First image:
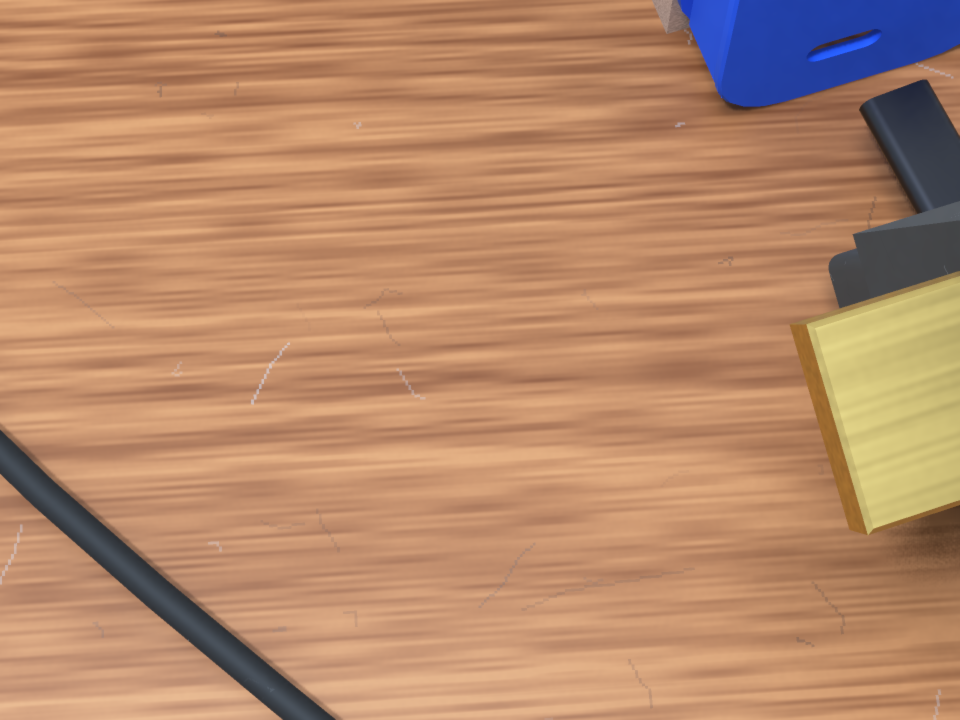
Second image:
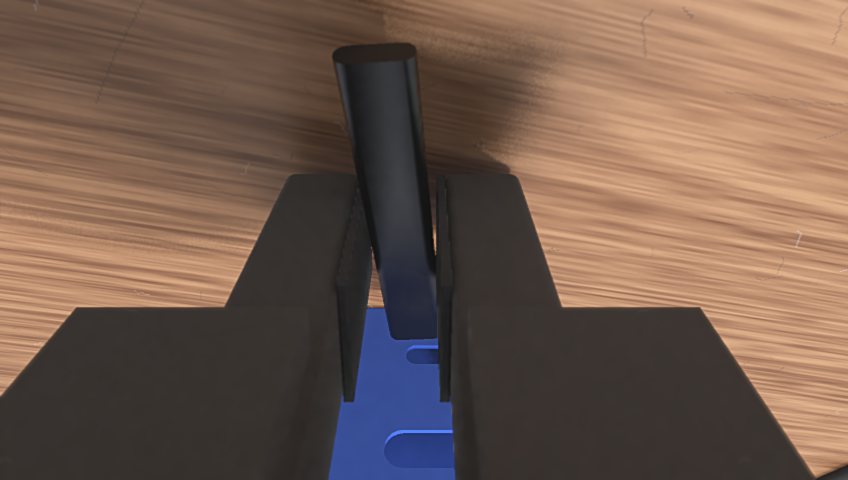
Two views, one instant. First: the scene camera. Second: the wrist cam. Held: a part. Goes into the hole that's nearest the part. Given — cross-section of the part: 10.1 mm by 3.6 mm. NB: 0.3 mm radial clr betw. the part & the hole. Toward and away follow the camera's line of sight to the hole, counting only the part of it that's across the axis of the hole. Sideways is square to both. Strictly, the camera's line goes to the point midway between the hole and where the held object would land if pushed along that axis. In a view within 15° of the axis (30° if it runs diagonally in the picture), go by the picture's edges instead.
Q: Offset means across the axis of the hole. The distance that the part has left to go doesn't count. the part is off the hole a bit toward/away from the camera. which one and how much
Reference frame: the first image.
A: away, 1.3 mm

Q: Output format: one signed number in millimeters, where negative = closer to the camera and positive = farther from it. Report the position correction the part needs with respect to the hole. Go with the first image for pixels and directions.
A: -1.3

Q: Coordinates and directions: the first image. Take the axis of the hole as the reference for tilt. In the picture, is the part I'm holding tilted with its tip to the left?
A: Yes

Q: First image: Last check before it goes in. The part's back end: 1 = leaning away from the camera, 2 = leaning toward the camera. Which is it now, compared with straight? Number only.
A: 1

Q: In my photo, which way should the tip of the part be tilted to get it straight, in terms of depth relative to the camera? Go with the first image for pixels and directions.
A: Away from the camera

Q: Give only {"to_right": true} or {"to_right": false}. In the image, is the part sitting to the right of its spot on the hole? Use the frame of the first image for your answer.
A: {"to_right": true}

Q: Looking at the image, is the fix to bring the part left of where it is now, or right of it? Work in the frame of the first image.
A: The fix is to bring it left.
